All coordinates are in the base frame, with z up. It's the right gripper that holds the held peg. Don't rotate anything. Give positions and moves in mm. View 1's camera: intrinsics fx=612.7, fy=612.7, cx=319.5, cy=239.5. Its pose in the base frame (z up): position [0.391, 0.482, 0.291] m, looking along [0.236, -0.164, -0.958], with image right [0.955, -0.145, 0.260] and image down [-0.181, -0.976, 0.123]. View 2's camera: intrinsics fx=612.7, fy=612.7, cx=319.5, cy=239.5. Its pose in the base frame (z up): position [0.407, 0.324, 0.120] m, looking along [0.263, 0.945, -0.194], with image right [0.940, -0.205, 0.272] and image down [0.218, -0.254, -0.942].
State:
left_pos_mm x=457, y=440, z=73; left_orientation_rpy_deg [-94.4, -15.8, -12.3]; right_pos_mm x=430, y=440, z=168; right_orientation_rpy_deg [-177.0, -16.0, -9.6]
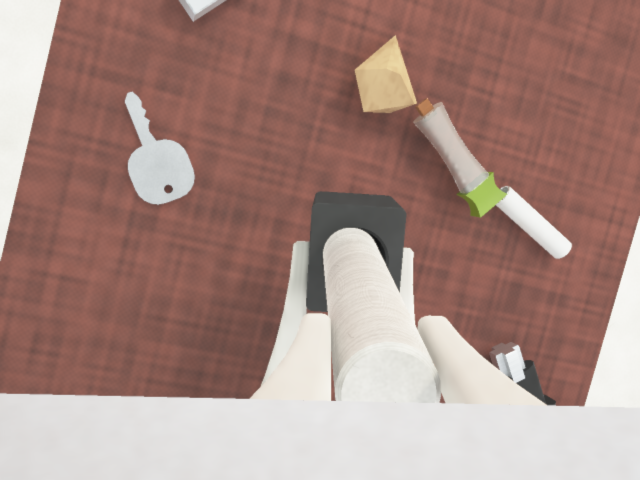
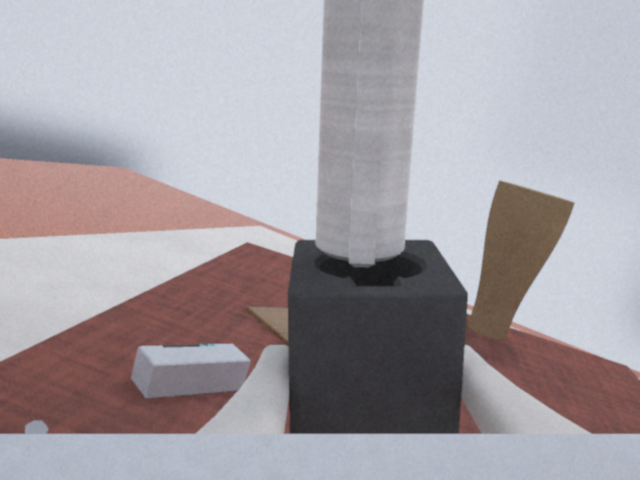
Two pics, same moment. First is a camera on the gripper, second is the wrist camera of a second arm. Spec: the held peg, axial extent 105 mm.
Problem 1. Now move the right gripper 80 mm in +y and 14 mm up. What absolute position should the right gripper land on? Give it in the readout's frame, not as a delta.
x=430, y=520, z=182
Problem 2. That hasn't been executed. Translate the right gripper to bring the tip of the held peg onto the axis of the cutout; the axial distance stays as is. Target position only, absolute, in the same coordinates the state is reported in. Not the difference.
x=431, y=437, z=168
